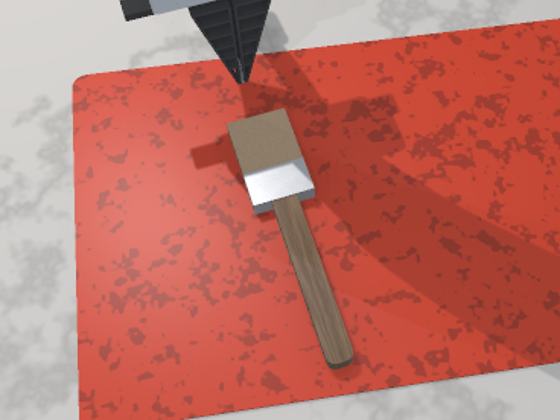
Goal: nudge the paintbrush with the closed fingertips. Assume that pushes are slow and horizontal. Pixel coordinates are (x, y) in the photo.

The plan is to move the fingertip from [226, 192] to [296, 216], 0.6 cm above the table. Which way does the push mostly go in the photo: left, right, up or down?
right

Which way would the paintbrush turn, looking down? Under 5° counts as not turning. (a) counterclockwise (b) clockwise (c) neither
c
